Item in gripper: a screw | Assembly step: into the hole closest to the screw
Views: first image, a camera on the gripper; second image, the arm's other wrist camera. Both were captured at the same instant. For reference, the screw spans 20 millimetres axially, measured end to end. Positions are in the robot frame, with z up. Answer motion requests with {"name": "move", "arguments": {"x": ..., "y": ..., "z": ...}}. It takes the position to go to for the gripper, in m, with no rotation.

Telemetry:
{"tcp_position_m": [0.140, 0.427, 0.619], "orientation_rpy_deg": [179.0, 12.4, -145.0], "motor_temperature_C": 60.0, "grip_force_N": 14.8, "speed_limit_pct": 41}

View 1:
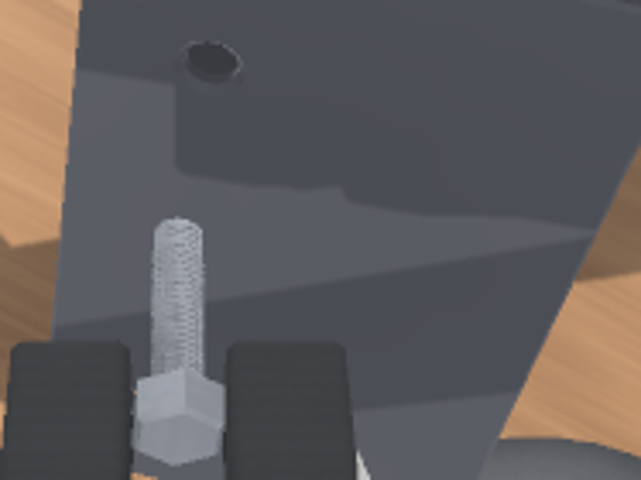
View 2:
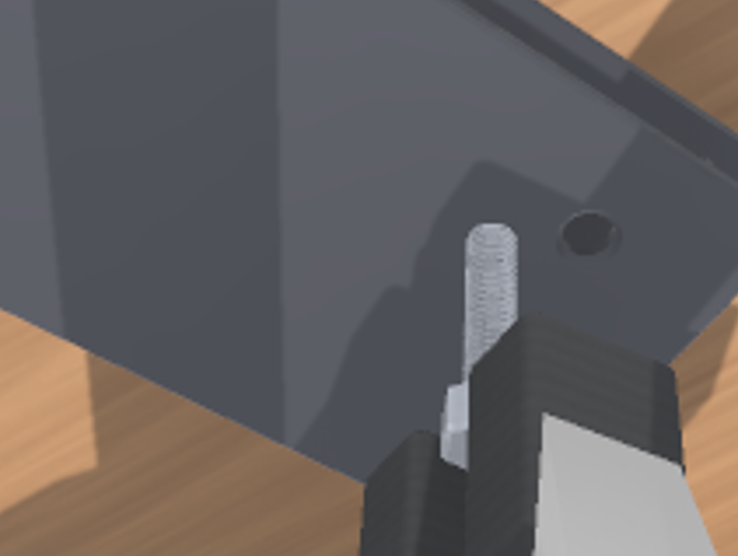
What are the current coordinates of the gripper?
[0.140, 0.427, 0.619]
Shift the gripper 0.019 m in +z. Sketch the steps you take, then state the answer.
Now at [0.140, 0.427, 0.619]
Move by [0.000, 0.000, 0.019]
x: 0.140 + 0.000 = 0.140
y: 0.427 + 0.000 = 0.427
z: 0.619 + 0.019 = 0.638
Answer: {"name": "move", "arguments": {"x": 0.140, "y": 0.427, "z": 0.638}}
